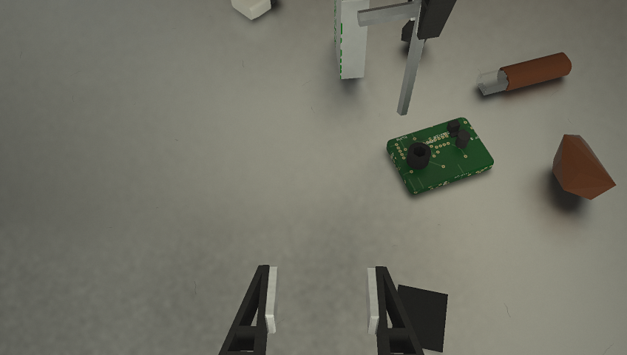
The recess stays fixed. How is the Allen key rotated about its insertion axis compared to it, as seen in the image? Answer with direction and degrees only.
clockwise 9 degrees
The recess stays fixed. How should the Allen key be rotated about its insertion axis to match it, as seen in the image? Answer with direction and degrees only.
counterclockwise 9 degrees
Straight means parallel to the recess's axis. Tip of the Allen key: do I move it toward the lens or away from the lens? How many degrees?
Toward the lens, 6°
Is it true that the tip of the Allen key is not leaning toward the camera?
Yes
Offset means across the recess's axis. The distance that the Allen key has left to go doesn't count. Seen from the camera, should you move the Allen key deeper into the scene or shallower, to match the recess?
Shallower
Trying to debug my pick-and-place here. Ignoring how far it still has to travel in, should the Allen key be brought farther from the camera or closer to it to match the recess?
Closer
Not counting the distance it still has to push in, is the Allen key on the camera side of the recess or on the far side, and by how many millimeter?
On the far side, 15.8 mm.
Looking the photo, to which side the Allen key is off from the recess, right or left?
Left
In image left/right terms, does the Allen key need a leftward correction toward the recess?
No
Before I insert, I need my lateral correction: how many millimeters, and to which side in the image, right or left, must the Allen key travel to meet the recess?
13.8 mm, right
